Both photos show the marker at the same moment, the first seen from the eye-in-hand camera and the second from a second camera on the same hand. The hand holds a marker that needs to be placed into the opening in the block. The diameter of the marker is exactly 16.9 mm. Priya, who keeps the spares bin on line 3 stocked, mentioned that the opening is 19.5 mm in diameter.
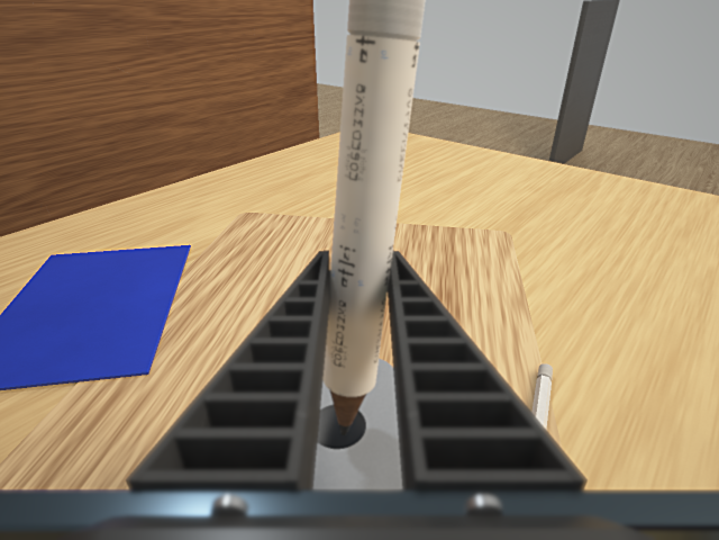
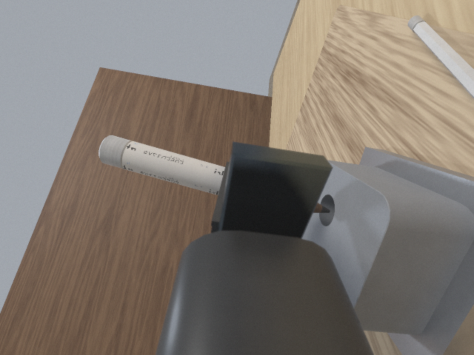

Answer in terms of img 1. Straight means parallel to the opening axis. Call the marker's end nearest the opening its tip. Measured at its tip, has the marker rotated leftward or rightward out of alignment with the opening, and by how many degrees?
Leftward, 6°

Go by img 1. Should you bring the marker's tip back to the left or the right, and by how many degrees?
The right, 6°

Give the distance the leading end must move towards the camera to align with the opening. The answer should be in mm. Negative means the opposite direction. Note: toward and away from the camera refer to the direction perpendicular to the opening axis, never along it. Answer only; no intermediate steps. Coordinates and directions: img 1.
-3.9

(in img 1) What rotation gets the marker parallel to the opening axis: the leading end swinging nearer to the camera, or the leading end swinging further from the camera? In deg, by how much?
6° further
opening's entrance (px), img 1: (338, 425)
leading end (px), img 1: (343, 433)
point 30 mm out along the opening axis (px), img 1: (335, 360)
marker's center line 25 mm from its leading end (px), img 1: (349, 374)
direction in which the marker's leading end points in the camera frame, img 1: [-0.09, 0.90, 0.42]
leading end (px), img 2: (329, 211)
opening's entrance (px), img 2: (326, 210)
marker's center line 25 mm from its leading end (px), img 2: (289, 200)
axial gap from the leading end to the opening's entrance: 0.3 mm
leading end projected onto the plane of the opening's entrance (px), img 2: (329, 211)
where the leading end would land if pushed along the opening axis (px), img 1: (343, 434)

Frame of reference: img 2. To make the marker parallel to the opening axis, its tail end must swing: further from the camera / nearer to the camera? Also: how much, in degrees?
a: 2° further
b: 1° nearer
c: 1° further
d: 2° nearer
d

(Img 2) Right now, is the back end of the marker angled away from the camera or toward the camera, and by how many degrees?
Away from the camera, 2 degrees
